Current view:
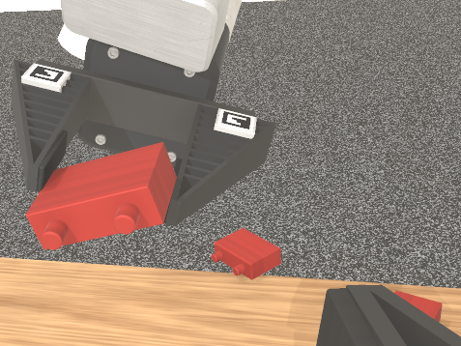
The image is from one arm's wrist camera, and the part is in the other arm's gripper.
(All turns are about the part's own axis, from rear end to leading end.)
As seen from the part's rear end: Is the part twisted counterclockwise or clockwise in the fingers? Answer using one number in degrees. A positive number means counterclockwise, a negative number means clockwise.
-30
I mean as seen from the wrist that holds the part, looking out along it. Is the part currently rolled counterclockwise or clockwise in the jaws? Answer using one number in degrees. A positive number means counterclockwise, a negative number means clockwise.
-30
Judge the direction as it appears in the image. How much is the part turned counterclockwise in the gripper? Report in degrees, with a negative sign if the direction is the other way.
30
